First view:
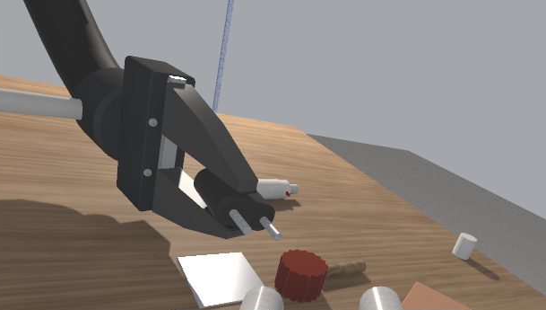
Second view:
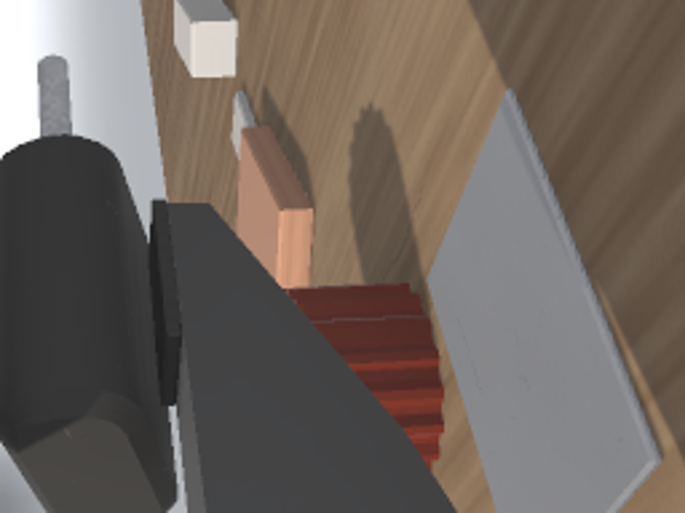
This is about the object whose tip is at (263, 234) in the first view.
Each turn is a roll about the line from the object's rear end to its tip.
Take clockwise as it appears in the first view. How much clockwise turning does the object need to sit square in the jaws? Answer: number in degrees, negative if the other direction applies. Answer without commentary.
-15
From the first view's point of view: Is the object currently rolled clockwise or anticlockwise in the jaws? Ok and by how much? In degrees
clockwise, 15 degrees
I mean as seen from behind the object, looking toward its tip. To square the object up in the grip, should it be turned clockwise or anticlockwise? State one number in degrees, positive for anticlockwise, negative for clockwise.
-15
